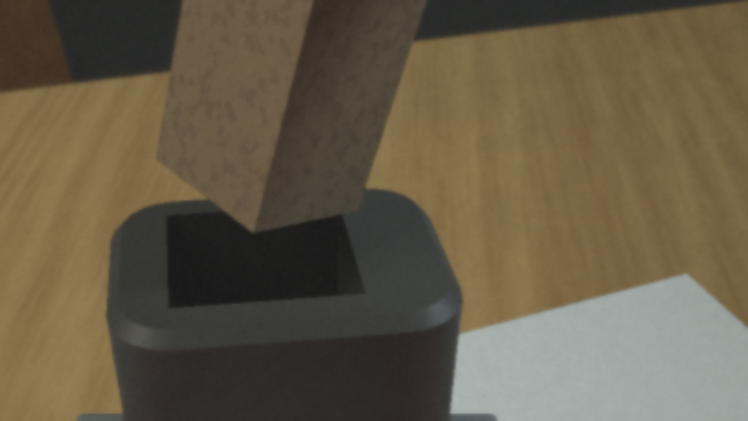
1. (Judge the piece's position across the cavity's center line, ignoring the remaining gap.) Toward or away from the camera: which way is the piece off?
Away from the camera
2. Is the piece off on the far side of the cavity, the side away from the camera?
Yes
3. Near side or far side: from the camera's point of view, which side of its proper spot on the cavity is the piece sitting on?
Far side
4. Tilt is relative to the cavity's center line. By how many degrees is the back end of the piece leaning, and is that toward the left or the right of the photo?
16°, toward the right.
